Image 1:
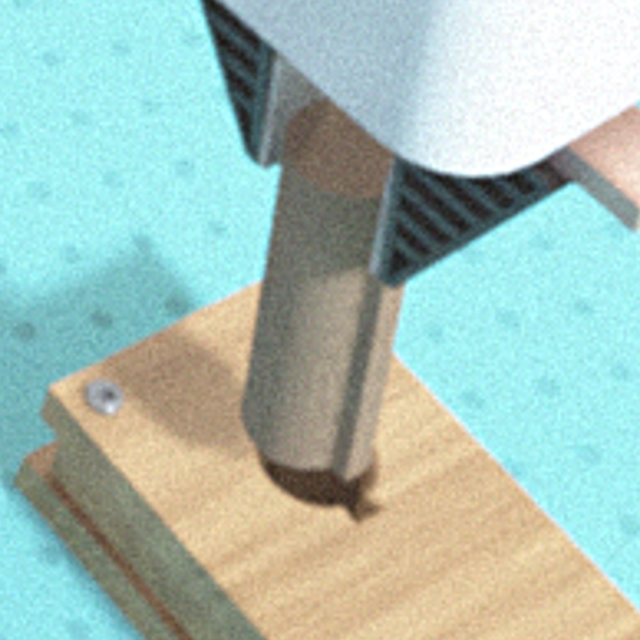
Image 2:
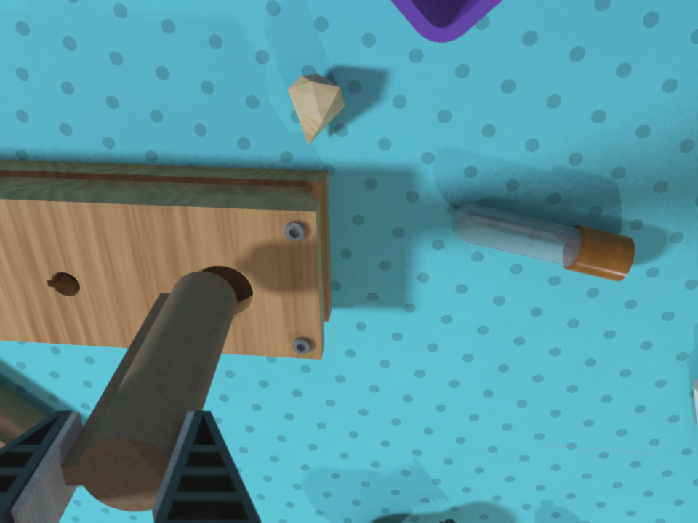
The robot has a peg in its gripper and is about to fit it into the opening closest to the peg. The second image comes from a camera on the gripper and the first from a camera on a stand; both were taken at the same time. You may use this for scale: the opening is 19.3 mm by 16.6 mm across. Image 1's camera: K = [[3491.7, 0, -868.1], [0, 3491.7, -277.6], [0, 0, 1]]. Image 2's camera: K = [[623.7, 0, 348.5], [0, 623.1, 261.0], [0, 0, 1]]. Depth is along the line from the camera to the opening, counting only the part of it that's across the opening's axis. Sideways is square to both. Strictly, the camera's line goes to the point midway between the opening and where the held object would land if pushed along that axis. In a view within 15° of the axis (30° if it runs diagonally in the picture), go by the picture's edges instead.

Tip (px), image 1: [301, 419]
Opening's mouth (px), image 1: [315, 454]
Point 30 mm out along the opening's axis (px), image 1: [373, 332]
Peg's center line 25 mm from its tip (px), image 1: [321, 311]
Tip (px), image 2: [204, 300]
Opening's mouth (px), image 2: [223, 292]
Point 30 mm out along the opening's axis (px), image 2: [189, 364]
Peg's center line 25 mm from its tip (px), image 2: [179, 356]
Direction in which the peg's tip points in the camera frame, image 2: [0.00, -0.43, 0.90]
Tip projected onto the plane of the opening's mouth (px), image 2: [219, 269]
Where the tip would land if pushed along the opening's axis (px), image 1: [275, 475]
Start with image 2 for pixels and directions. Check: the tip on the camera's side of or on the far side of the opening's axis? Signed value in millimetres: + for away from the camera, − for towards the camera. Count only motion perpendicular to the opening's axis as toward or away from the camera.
-7
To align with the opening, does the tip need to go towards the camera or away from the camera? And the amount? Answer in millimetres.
7 mm away
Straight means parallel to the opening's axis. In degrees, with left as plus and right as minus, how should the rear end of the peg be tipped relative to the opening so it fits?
+2°
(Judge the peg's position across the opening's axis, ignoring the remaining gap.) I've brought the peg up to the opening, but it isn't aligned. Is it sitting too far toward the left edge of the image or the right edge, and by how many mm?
The left edge, 3 mm
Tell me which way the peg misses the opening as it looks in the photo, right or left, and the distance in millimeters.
Left, 3 millimeters
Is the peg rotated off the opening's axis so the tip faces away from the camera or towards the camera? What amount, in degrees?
8° away
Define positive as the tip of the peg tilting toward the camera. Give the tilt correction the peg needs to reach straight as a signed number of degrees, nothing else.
8
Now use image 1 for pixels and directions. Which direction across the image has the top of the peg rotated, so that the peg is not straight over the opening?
Left
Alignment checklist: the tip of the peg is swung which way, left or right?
right
